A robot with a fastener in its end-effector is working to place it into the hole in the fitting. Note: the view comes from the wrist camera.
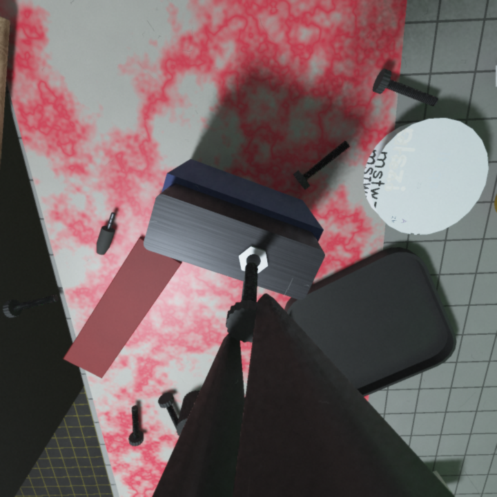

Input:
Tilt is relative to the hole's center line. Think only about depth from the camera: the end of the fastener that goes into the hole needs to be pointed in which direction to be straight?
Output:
Away from the camera
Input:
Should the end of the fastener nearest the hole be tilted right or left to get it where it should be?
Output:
left
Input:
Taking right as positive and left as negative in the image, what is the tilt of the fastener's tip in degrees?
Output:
2.7°
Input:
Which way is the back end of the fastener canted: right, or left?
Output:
It's canted left.
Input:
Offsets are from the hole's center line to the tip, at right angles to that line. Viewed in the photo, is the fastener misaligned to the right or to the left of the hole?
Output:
Left
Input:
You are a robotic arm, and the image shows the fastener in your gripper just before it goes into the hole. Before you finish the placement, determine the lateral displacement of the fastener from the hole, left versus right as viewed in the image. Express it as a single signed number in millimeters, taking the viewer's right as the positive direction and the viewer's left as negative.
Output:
-1 mm
